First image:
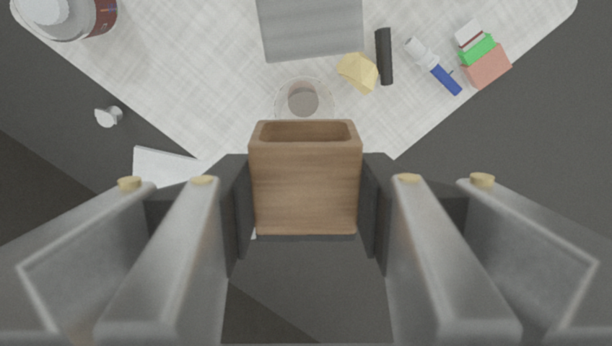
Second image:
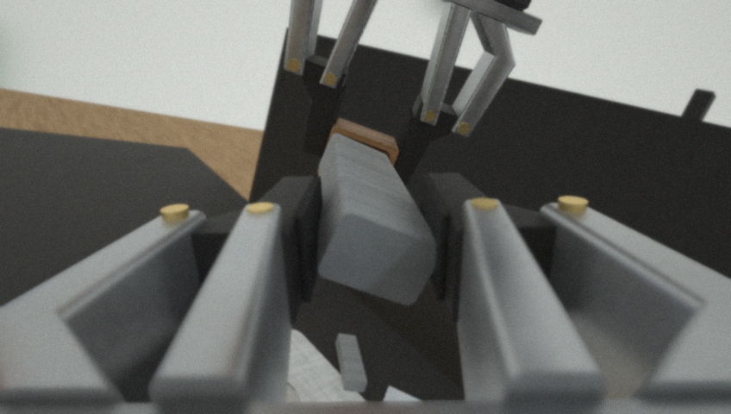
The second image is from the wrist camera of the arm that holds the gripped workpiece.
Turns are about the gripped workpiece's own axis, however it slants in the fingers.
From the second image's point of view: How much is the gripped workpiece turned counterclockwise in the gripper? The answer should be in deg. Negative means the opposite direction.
-26.3
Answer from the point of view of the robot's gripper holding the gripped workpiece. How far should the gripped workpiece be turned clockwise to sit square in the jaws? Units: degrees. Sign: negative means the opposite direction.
-26.3
